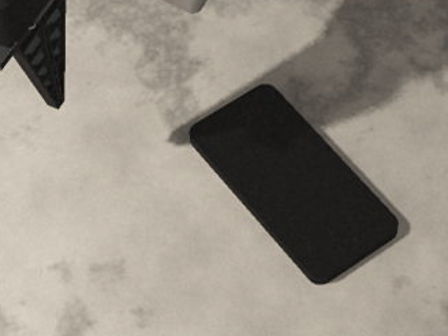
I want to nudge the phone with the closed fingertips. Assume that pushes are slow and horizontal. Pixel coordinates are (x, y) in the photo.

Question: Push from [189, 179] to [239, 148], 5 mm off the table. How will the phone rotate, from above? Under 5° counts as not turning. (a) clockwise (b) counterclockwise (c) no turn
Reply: a
